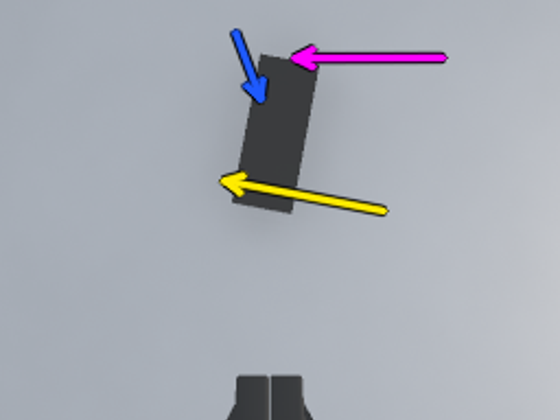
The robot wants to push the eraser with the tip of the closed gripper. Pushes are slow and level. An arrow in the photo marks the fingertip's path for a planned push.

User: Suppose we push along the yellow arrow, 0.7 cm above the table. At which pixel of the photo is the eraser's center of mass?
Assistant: [275, 134]

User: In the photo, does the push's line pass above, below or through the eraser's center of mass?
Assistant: Below it

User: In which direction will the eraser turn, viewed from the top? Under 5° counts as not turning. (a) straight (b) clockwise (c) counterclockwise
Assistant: b
